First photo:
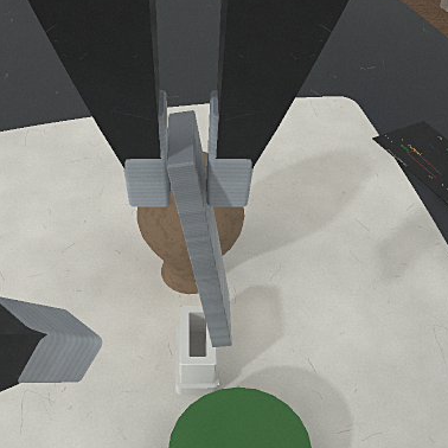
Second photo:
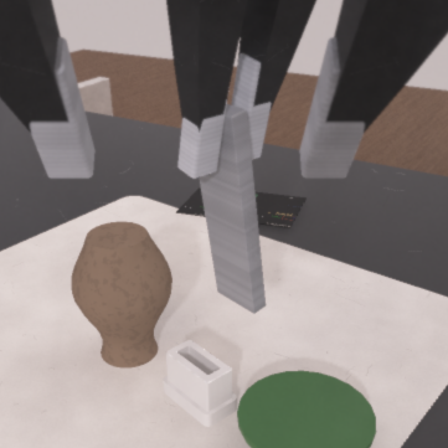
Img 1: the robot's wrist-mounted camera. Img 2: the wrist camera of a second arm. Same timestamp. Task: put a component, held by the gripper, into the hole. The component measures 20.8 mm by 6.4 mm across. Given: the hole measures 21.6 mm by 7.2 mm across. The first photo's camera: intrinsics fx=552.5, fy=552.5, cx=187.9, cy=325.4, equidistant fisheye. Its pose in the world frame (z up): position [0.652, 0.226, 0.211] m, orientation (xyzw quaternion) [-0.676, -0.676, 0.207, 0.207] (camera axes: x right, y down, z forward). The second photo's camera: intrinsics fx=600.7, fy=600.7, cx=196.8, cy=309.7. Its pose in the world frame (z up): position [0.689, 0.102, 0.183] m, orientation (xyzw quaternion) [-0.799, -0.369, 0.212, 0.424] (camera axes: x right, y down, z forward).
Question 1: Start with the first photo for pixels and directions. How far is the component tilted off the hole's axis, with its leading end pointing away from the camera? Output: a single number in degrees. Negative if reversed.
+1
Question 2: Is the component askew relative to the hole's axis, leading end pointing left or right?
Right
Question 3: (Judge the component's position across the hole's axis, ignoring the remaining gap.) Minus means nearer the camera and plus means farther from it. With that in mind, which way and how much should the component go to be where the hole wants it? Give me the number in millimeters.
+18.2 mm
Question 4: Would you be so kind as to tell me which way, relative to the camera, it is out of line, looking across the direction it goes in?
Toward the camera
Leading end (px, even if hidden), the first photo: (221, 320)
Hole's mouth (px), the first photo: (197, 333)
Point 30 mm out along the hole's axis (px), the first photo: (198, 288)
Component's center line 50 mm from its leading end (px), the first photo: (198, 215)
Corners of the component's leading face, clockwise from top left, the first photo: (212, 297), (228, 295), (230, 345), (213, 347)
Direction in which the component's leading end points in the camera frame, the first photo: [0.17, 0.54, 0.82]
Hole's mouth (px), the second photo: (198, 359)
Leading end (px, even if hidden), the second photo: (241, 299)
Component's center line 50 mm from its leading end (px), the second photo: (226, 183)
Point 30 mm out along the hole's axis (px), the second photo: (196, 301)
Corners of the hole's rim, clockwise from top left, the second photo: (176, 351), (188, 345), (221, 368), (208, 375)
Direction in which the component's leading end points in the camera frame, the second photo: [0.15, 0.76, 0.63]
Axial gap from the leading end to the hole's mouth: 36.7 mm
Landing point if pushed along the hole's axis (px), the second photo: (240, 373)
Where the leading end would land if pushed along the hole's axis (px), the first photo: (216, 374)
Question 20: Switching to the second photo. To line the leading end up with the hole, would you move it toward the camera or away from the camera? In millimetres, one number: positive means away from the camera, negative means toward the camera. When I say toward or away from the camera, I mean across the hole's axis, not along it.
+9.4
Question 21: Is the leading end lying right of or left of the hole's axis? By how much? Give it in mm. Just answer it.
Right, 17.7 mm
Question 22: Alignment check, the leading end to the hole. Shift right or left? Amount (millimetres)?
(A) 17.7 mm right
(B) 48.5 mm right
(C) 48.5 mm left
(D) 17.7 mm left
D
